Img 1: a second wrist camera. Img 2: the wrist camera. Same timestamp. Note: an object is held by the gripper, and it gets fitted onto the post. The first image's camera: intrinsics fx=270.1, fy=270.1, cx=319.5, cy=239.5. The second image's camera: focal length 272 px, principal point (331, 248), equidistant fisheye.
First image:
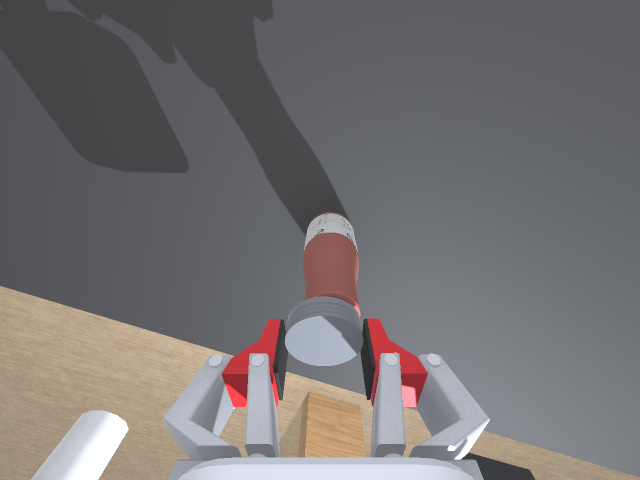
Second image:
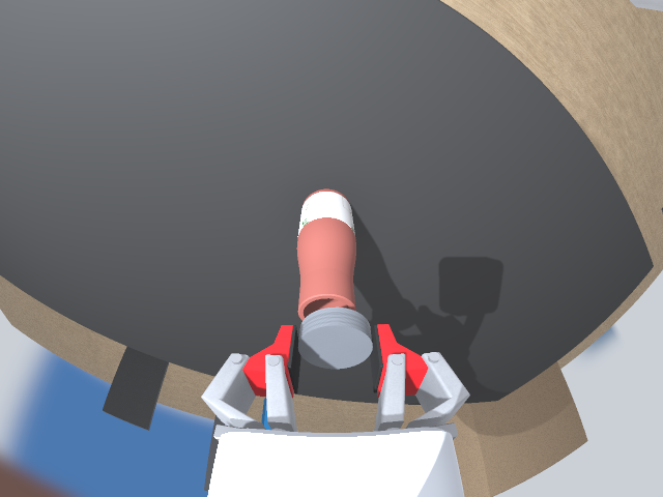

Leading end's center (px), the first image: (323, 322)
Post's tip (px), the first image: (331, 315)
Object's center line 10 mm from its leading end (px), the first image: (324, 340)
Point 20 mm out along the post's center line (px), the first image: (332, 347)
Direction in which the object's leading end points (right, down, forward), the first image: [0.00, -0.54, 0.84]
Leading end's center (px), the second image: (335, 331)
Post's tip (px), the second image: (327, 313)
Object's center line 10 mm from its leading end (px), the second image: (335, 347)
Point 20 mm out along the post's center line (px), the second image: (327, 348)
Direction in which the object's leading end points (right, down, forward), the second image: [0.00, -0.54, 0.84]
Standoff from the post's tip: 8.4 mm
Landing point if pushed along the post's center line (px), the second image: (334, 317)
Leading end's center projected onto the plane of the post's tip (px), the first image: (324, 310)
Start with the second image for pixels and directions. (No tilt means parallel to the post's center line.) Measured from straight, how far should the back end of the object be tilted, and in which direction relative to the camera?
6°, away from the camera
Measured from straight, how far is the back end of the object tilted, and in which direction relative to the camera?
6°, toward the camera
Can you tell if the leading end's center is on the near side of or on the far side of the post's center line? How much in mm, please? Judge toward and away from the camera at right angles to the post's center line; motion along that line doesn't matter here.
Far side, 3.2 mm
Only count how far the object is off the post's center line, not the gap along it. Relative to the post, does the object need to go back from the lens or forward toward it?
Forward toward the lens, 3.2 mm.
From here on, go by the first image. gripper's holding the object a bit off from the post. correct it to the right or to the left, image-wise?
to the right
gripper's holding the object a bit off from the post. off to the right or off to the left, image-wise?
to the left
